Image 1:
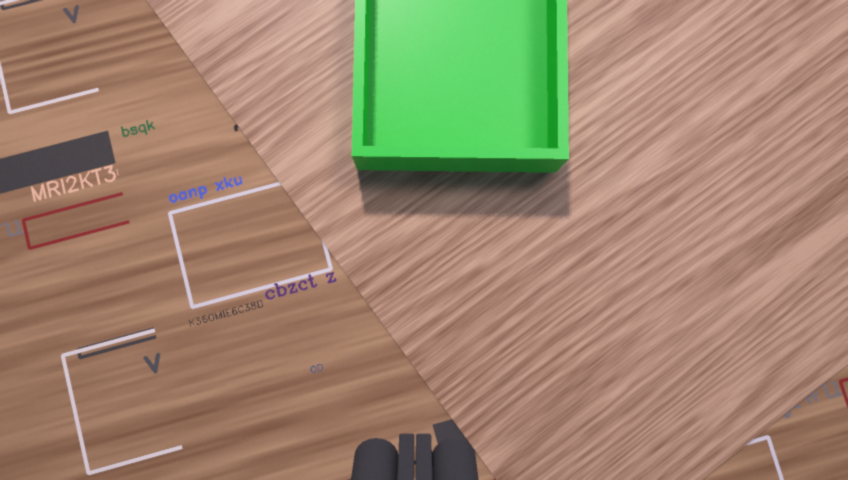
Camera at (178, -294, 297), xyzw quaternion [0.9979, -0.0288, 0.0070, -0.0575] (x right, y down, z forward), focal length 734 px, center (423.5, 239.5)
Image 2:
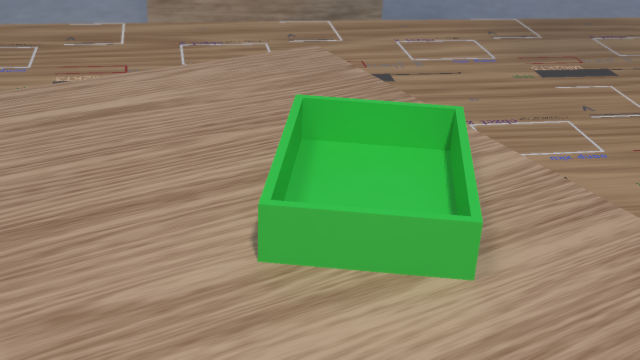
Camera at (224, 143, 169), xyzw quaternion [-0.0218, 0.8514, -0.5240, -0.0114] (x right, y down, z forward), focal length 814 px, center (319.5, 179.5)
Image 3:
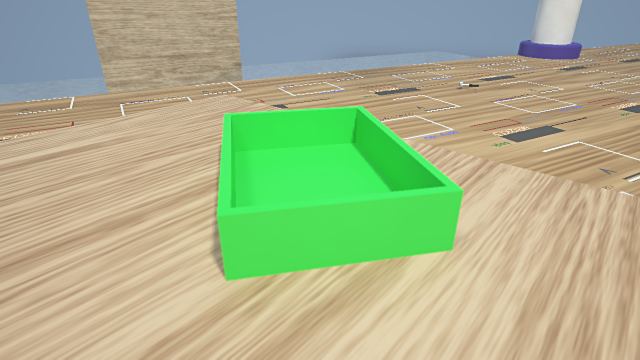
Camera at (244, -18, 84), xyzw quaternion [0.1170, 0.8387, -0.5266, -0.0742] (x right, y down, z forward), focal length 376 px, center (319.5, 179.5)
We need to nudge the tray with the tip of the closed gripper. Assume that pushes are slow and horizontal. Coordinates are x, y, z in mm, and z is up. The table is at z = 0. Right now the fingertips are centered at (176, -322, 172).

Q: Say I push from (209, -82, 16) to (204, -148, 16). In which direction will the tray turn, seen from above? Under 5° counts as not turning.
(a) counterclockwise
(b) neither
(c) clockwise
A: b
